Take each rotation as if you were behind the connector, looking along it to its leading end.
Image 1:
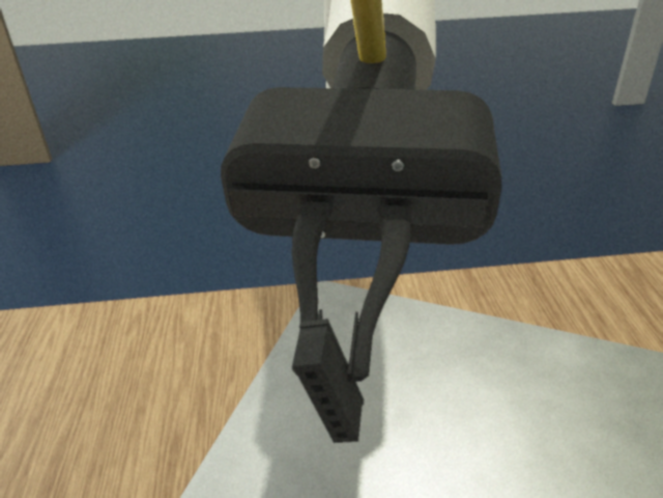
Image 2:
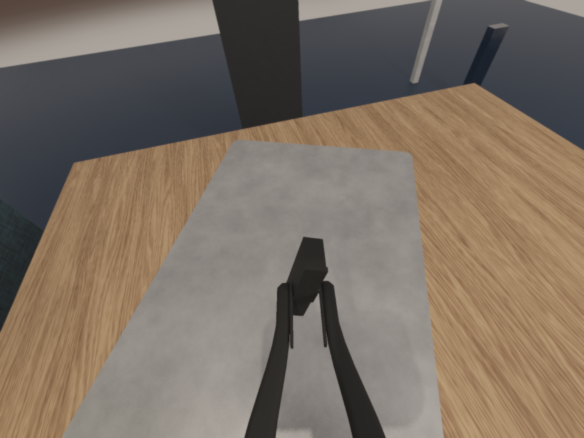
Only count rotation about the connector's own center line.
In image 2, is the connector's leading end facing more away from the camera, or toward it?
Away
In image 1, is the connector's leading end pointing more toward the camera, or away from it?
Toward
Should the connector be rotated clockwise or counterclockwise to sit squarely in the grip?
Counterclockwise
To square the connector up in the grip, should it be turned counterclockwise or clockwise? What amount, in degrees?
Counterclockwise, 15°
